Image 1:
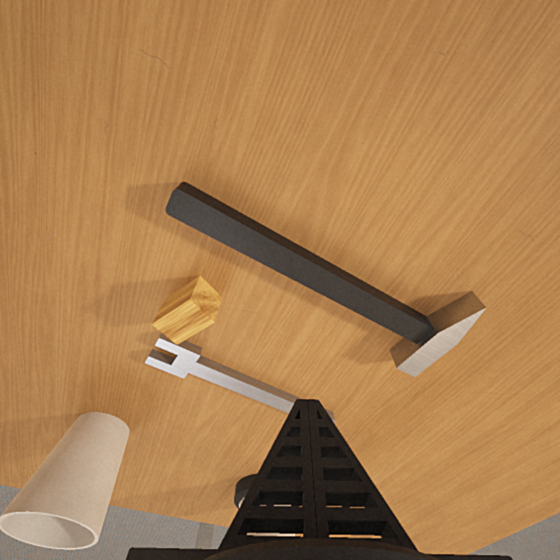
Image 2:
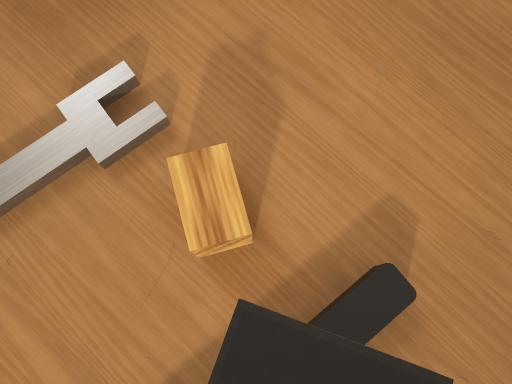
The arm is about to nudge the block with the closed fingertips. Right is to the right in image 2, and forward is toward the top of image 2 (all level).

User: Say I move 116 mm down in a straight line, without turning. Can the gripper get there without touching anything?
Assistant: No.
